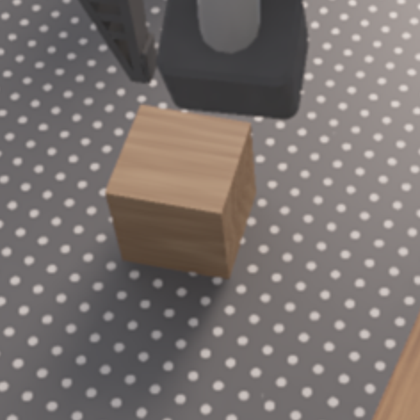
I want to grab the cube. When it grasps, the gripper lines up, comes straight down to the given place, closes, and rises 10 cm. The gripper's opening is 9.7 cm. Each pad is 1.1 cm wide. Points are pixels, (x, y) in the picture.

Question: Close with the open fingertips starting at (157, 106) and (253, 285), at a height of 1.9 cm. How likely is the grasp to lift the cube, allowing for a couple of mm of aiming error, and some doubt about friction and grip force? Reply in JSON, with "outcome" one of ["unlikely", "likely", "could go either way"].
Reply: {"outcome": "could go either way"}
